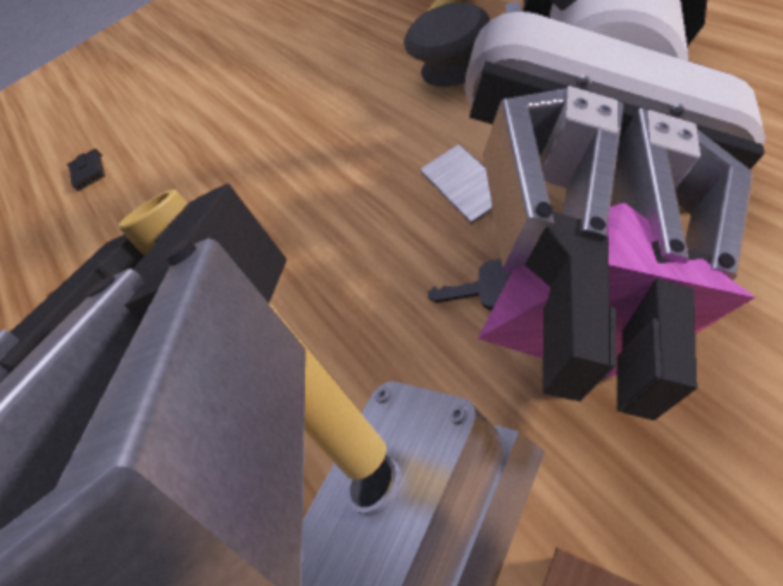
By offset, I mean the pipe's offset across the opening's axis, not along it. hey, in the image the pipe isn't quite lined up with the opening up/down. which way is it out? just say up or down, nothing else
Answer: up
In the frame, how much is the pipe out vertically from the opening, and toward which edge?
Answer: 4.3 mm, toward the top edge
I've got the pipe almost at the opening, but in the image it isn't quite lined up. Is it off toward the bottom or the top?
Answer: top
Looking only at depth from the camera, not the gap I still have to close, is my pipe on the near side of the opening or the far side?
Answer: It's on the far side.
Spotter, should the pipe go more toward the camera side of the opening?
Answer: Yes
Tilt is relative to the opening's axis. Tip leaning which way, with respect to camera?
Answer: Toward the camera.
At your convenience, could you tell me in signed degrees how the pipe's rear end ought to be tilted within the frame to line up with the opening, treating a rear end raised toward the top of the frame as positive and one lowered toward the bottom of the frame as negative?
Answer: -10°
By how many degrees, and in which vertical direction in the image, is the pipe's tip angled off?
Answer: 10° down
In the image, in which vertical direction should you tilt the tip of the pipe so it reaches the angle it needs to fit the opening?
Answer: Up
